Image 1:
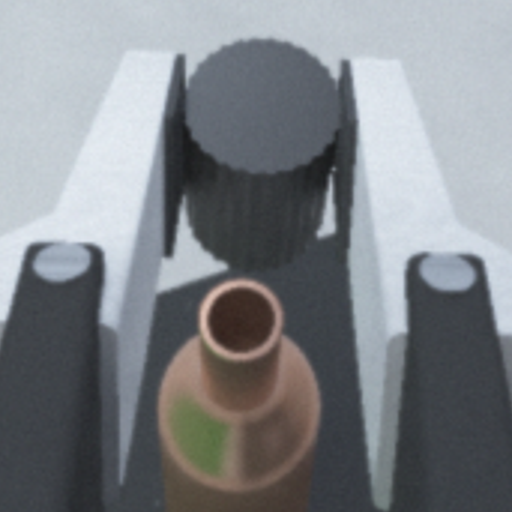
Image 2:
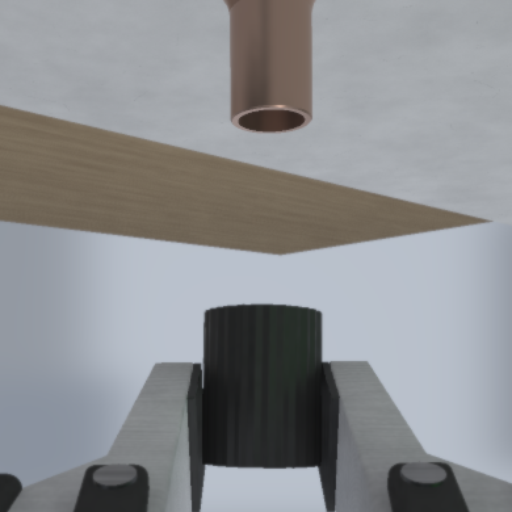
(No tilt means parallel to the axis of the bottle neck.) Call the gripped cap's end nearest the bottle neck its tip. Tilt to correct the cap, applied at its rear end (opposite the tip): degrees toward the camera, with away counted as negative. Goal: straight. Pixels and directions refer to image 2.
-5°
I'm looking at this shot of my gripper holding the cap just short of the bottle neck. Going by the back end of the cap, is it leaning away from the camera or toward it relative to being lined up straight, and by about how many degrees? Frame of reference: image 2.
Toward the camera, 5°
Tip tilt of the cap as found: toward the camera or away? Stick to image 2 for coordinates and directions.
As found, the tip is tilted 5° away from the camera.
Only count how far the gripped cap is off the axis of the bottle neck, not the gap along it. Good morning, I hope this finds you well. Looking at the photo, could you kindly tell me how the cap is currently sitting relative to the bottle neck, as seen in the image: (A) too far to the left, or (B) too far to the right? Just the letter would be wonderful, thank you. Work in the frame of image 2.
A
